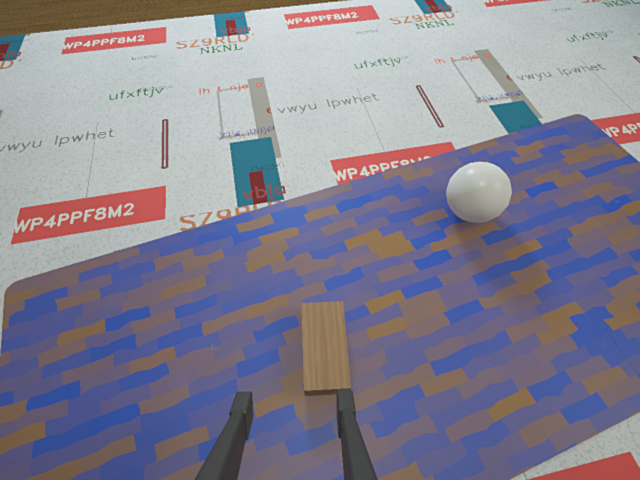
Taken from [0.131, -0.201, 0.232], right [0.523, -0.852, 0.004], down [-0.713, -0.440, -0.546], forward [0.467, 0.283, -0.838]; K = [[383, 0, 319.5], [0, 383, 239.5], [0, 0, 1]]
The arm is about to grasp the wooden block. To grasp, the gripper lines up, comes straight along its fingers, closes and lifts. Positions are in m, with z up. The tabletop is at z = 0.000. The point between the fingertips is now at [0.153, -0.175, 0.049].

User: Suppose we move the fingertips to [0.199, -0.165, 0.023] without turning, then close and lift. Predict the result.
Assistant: The fingers miss it, and close on air.

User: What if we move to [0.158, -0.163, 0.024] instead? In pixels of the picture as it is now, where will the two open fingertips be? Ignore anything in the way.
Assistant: [247, 390] and [319, 389]

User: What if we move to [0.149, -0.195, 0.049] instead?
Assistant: [283, 438] and [370, 437]

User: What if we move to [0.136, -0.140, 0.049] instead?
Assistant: [166, 394] and [248, 393]

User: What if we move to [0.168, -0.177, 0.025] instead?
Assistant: [280, 388] and [352, 387]

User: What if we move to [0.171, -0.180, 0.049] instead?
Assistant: [284, 375] and [364, 373]
